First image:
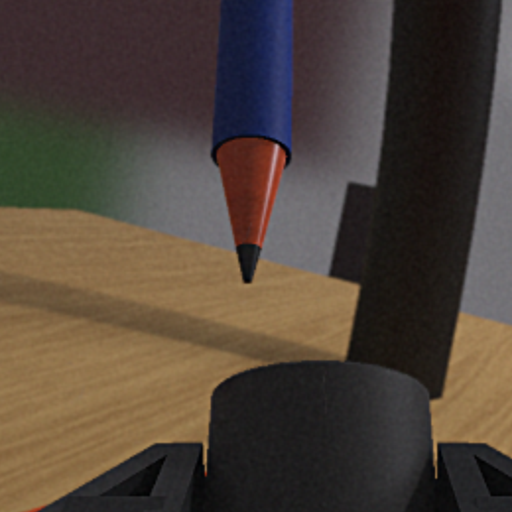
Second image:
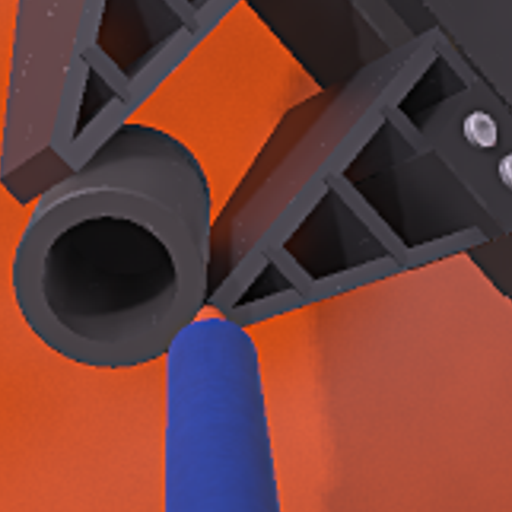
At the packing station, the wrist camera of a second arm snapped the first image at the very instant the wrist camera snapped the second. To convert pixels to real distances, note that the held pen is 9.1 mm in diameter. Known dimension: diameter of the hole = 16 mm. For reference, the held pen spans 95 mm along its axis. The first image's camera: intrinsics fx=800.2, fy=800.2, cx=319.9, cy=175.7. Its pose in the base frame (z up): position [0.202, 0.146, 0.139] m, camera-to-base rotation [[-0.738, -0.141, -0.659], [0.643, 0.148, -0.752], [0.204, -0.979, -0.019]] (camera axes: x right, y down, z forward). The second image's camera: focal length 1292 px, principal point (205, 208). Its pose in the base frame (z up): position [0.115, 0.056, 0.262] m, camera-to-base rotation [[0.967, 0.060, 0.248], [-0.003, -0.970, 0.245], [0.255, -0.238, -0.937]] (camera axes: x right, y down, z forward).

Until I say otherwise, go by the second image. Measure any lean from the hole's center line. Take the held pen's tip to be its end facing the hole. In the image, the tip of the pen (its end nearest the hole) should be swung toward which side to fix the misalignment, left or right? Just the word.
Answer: right

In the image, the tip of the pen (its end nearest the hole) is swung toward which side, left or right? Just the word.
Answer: left

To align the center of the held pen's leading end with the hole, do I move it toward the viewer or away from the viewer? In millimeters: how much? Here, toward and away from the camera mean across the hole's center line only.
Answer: Away, 2 mm

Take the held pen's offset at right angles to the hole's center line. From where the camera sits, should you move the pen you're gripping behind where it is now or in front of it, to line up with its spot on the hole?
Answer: Behind

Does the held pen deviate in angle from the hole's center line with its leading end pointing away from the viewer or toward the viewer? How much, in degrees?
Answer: Away, 1 degree

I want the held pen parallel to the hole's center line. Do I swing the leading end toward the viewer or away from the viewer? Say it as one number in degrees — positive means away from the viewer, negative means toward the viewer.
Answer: -1

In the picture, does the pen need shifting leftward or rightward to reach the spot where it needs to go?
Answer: It needs shifting leftward.
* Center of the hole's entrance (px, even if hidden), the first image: (320, 396)
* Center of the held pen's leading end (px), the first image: (247, 282)
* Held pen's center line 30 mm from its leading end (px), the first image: (254, 52)
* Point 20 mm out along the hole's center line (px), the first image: (320, 231)
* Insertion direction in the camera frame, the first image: [0.00, 0.84, -0.54]
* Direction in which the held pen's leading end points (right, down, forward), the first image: [0.02, 0.86, -0.50]
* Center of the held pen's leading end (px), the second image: (208, 305)
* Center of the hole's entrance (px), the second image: (109, 280)
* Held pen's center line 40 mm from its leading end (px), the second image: (220, 483)
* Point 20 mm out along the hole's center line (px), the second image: (91, 350)
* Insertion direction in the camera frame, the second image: [0.02, -0.31, 0.95]
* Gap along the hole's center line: 9 mm
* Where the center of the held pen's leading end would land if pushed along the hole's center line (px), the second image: (210, 276)
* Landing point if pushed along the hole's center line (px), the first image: (242, 366)

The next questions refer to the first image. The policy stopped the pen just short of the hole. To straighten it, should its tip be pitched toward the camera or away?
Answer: Its tip should be pitched toward the camera.

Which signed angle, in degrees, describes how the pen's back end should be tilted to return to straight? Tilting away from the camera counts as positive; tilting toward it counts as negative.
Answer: +2°

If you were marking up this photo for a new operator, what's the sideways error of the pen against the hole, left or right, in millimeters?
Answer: Left, 8 mm

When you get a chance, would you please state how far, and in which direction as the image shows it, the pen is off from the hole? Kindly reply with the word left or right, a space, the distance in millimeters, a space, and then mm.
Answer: left 8 mm
